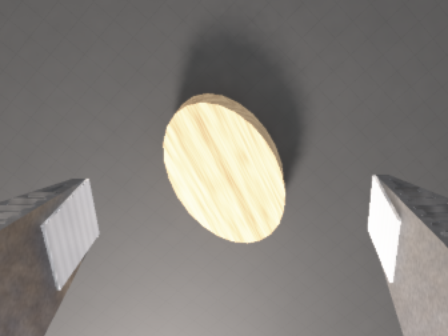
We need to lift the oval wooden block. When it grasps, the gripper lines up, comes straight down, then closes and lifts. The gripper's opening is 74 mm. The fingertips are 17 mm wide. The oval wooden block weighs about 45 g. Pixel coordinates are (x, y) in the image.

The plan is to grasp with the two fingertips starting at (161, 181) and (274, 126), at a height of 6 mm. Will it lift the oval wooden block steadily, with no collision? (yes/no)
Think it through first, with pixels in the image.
Way in: clear.
The fingers overlap it by 12 mm from their tips.
Width at the pads: 58 mm
Once gripped, the pads press on it about 5° from head-on.
Weight: about 45 g
Center of mass: (227, 170), 11 mm horizontally from the middle of where it's gripped
The pads can hold that.
Answer: yes
